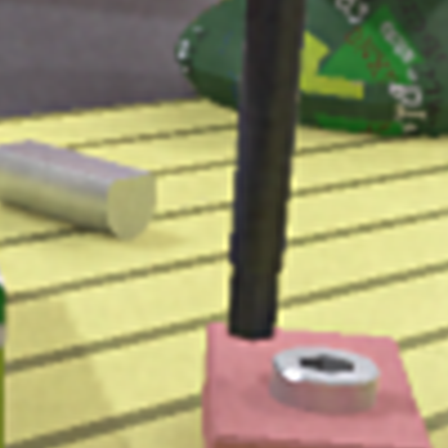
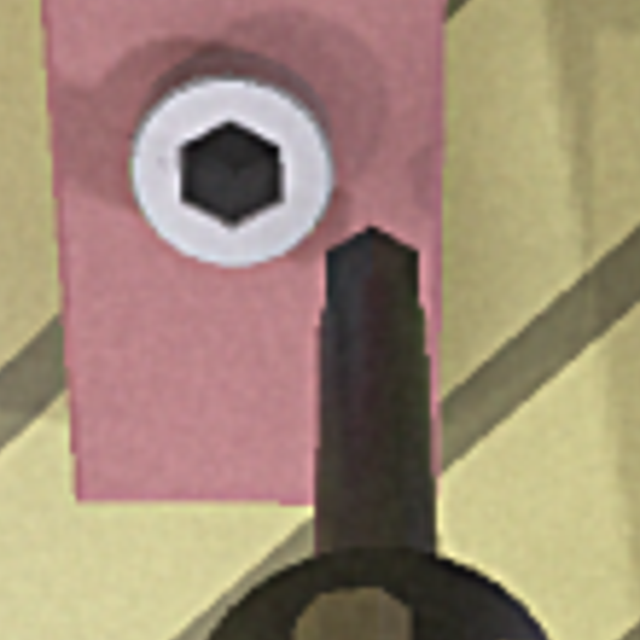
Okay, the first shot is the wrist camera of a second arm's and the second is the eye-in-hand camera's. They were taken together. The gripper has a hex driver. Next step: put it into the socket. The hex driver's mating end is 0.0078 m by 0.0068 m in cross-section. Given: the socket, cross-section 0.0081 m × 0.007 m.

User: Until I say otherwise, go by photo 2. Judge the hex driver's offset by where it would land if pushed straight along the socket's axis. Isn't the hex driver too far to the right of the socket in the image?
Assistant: Yes

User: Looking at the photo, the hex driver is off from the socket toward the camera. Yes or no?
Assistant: No

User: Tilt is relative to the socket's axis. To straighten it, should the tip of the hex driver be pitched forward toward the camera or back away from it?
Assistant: The tip should be pitched forward toward the camera.

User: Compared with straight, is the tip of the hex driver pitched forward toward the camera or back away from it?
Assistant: The tip is pitched back away from the camera.

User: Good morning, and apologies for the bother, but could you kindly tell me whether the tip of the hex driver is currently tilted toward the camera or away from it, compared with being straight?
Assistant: Away
